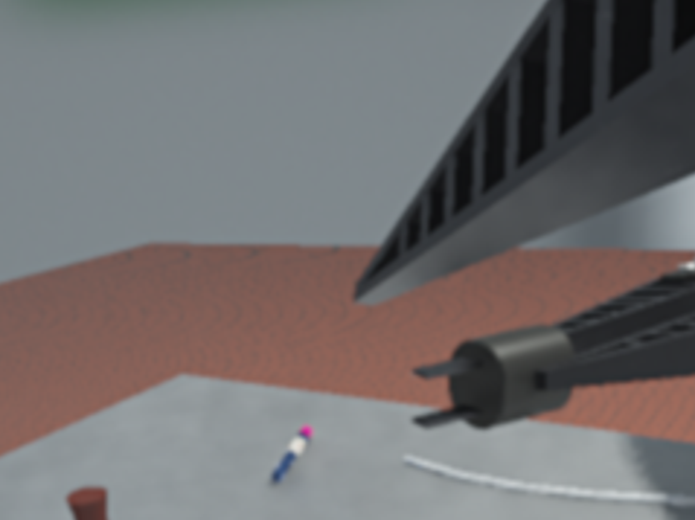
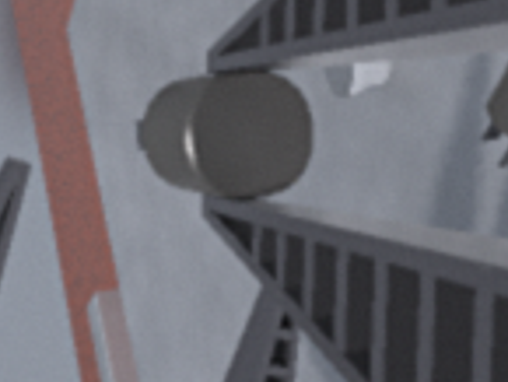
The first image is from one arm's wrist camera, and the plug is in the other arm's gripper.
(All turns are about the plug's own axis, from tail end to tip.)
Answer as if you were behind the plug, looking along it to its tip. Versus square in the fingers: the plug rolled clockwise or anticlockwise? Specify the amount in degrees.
Anticlockwise, 8 deg

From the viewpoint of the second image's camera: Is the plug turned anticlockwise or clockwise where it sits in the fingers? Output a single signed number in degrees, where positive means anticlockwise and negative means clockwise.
8

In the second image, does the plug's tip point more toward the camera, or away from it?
Away
